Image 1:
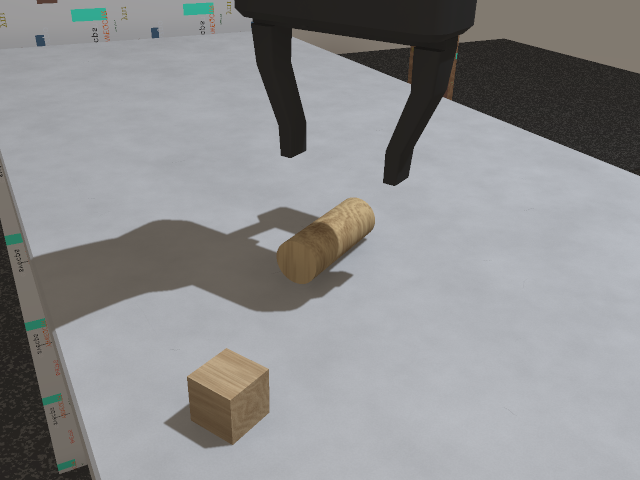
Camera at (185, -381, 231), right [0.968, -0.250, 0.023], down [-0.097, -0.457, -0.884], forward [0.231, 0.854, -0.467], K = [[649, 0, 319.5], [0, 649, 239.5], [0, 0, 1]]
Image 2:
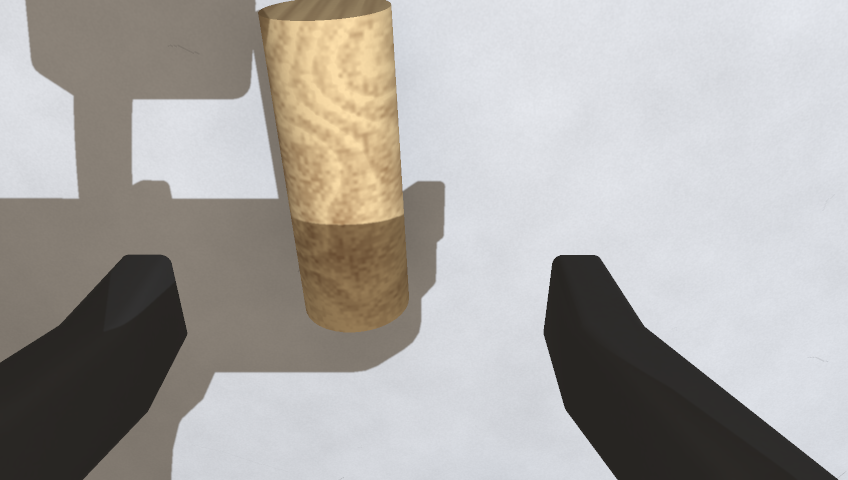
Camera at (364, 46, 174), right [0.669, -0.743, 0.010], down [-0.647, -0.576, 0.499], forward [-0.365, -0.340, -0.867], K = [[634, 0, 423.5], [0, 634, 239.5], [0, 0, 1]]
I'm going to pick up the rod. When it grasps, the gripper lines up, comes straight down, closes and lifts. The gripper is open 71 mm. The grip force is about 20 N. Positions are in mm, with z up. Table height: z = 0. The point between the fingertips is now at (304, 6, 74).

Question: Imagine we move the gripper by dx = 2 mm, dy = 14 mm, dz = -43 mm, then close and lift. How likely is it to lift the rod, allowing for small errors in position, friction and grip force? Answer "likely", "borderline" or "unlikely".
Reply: unlikely

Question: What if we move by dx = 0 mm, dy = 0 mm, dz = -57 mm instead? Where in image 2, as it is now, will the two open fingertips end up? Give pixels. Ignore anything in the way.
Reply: (247, 177) and (510, 177)

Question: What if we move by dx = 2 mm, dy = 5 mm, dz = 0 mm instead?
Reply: (162, 279) and (538, 279)

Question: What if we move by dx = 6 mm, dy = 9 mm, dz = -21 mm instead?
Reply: (187, 200) and (521, 201)

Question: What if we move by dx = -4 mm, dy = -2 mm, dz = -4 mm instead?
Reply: (187, 304) and (538, 304)

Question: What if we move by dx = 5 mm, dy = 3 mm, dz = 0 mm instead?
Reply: (177, 273) and (554, 273)

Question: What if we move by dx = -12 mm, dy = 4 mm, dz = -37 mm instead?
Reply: (187, 235) and (473, 235)

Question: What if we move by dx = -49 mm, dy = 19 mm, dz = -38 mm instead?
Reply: (65, 290) and (336, 290)
